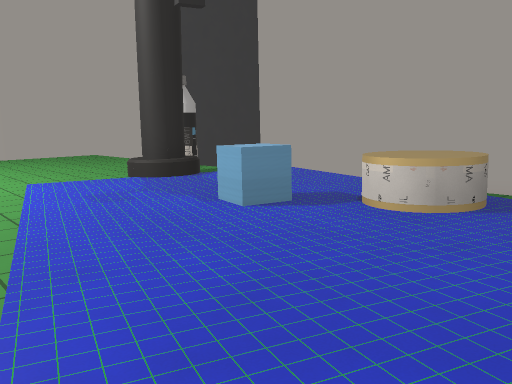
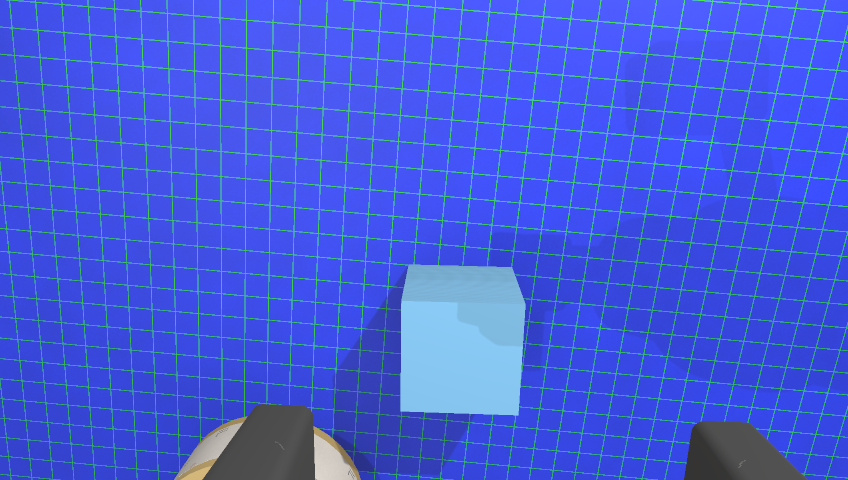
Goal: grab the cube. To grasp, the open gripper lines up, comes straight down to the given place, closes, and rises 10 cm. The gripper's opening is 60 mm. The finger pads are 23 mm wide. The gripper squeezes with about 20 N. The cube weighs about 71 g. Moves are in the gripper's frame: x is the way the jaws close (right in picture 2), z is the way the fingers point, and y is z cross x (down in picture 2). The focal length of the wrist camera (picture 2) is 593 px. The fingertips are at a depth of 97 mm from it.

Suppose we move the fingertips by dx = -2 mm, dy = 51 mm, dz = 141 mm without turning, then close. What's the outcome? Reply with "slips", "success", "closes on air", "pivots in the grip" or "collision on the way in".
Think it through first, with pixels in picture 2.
Open fingertips: (384, 362) and (528, 367)
Their height above the table: 10 mm
Way in: clear.
The fingers overlap it by 33 mm from their tips.
Width at the pads: 42 mm
Once gripped, the pads press on it head-on.
Weight: about 71 g
Center of mass: (459, 334), 18 mm horizontally from the middle of where it's gripped
The pads can hold that.
Answer: success
